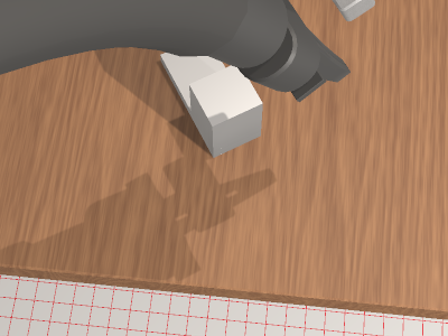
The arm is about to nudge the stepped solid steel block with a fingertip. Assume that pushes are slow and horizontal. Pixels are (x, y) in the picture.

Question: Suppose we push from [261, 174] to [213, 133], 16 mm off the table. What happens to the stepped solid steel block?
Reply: It slides, and turns clockwise by about 20° (seen from above).
